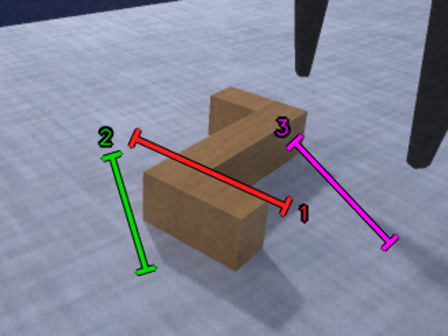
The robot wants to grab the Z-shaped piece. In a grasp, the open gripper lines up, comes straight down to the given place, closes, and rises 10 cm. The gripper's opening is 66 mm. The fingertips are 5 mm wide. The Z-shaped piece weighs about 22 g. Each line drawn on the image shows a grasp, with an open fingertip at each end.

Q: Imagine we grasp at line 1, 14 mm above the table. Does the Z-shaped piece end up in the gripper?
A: Yes
